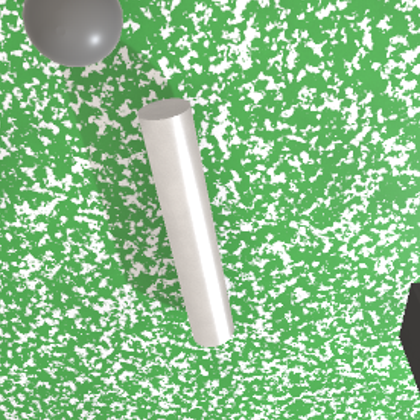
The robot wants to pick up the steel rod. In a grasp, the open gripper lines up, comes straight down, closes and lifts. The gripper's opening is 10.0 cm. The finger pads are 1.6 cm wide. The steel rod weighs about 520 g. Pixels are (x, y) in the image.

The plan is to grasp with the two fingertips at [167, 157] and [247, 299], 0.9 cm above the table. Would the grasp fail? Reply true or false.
true
